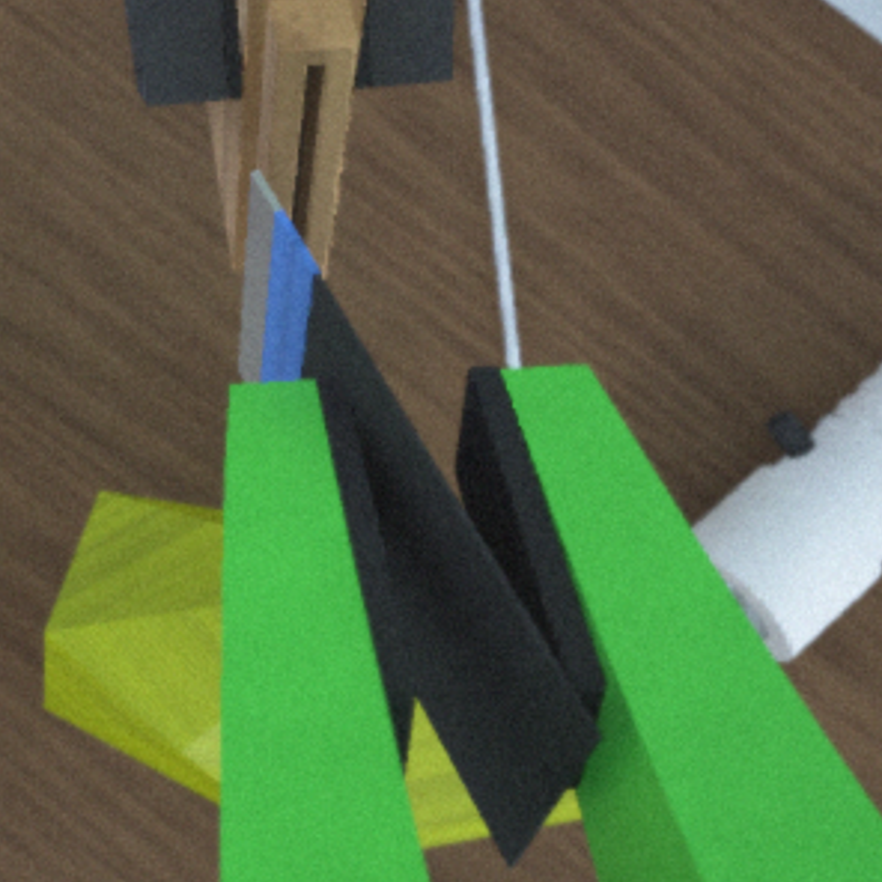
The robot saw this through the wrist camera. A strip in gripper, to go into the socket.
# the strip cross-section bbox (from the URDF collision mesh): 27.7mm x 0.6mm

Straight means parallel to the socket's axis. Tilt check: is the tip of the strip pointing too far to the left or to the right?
left

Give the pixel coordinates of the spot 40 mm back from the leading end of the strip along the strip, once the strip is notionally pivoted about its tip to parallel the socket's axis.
(332, 790)

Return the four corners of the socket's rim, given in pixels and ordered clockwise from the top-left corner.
(307, 68), (325, 67), (299, 287), (284, 289)

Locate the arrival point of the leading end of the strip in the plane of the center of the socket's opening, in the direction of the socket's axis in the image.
(239, 230)

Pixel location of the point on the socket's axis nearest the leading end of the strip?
(313, 238)

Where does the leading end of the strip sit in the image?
(247, 279)

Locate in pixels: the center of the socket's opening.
(303, 188)

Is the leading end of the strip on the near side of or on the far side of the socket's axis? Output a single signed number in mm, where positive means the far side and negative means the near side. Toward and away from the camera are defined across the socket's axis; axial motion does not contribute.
4

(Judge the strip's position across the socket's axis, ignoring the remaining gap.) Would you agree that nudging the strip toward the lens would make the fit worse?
No

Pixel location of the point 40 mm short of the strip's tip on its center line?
(513, 745)

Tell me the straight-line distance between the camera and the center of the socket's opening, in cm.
12.1 cm
